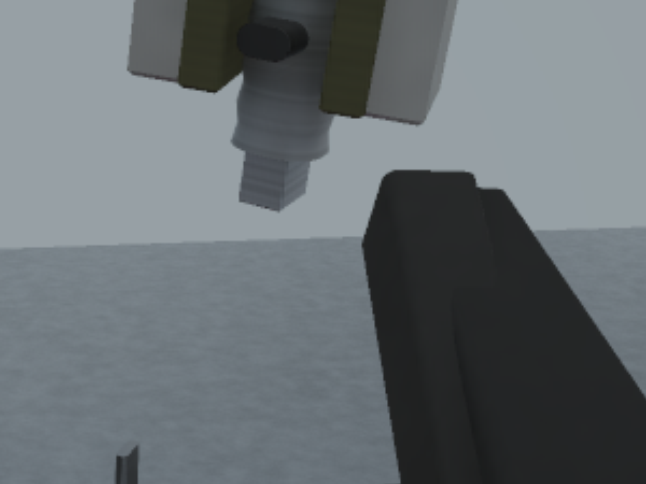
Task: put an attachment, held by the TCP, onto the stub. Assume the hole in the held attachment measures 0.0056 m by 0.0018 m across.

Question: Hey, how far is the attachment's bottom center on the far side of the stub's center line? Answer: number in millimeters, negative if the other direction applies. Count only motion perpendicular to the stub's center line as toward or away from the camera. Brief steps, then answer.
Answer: Bottom at (272, 198), stub at (127, 448)
Gap along the axis ≈ 20.1 mm
Pushed straight on, it lands at (264, 329)
Its miss has a component of 123.2 px further from the camera
Scale that way ≈ 2.48 px/mm
Offset = 123.2 / 2.48 = 49.7 mm
Answer: 49.7

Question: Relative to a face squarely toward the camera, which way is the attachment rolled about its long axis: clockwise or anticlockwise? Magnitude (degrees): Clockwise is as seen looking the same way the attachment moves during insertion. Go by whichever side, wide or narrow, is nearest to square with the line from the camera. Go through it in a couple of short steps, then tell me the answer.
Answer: Across its bottom, its midline runs from (251, 192) to (293, 203)
Square to the camera, that would run from (249, 194) to (294, 201)
So it's rolled about 19° clockwise
Answer: Clockwise, 19°

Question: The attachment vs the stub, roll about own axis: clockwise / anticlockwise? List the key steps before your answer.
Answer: Across its bottom, its midline runs from (251, 192) to (293, 203)
Matched to the stub, that would run from (249, 193) to (294, 202)
So it's rolled about 9° clockwise
Answer: Clockwise

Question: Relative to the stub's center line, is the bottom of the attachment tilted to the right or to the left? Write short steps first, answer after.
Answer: Bottom at (272, 198)
20 mm back along its center line: (292, 63)
If it were straight, that would be at (280, 59)
The difference has a component of 11.8 px to the right
At about 7.15 px/mm, that's 11.8 / 7.15 = 1.7 mm
Its back end leans asin(1.7 / 20) = 5° that way, so its bottom points to the left
Answer: Left

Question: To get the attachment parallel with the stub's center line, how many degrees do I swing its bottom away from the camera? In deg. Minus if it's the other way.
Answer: -8

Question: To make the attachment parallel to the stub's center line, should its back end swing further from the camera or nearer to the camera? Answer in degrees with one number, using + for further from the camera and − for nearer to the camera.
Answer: 8
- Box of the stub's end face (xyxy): [116, 439, 138, 456]
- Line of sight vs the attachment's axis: 71°
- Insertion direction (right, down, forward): [-0.02, 0.97, 0.26]
